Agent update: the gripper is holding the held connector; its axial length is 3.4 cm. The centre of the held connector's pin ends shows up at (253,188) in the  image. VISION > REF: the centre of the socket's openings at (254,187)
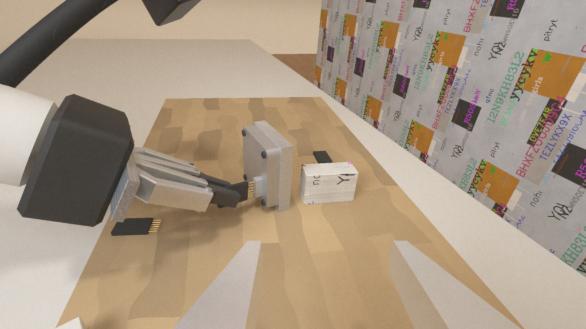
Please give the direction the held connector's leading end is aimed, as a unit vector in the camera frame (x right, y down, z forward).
[0.71, -0.17, 0.68]
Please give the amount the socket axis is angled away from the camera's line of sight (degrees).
72°
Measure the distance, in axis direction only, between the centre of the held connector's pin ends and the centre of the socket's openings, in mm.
1 mm
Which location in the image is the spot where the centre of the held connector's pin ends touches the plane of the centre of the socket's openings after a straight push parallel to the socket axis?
(254,188)
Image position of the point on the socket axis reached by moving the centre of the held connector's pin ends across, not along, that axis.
(253,188)
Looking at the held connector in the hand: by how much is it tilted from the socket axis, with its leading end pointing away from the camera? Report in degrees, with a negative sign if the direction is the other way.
17
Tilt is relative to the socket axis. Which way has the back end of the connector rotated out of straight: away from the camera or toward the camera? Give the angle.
Toward the camera, 17°
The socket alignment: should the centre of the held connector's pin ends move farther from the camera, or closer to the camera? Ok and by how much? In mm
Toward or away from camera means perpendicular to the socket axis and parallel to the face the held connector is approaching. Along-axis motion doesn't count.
Hard to tell from this view: somewhere between 10 mm closer and 2 mm farther. A closer look or another angle would help.
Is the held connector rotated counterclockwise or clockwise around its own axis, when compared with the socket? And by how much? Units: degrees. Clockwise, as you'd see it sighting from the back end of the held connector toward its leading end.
Hard to tell from this view: probably between 8° clockwise and 22° counterclockwise. A closer look or another angle would help.
